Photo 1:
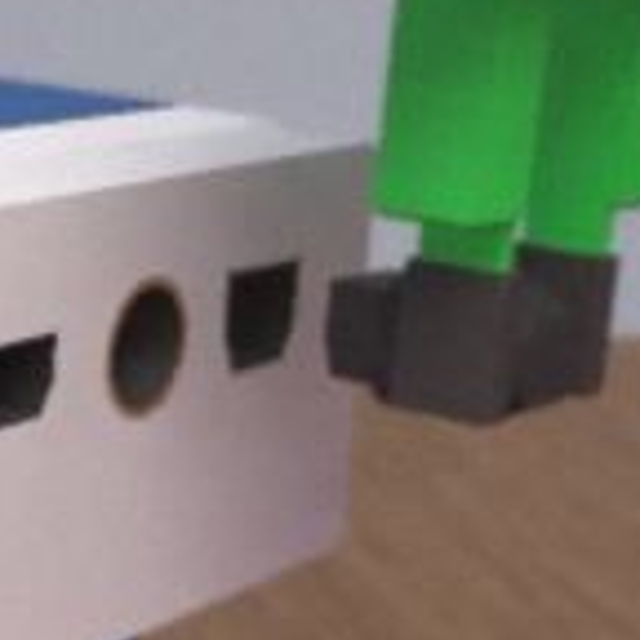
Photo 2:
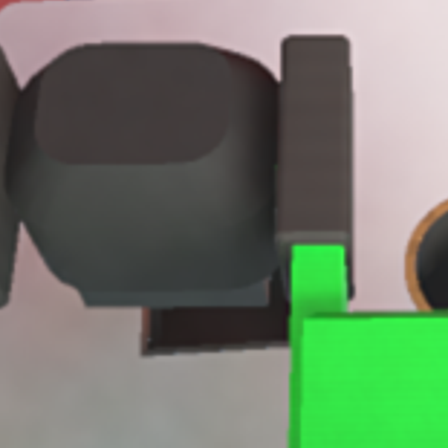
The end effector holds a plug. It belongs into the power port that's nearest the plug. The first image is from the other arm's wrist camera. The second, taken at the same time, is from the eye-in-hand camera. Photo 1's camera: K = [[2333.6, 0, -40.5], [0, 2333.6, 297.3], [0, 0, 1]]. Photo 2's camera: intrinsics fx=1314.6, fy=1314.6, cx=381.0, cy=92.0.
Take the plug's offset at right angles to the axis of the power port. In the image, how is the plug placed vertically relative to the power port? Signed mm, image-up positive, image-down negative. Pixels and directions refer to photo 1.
+2 mm

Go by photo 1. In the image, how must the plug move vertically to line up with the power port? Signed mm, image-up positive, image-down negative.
-2 mm

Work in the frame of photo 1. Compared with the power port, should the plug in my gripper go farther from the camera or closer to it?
It should go closer to the camera.

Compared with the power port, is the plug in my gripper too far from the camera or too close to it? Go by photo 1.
It's too far from the camera.

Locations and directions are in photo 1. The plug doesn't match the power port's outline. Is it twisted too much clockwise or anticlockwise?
clockwise
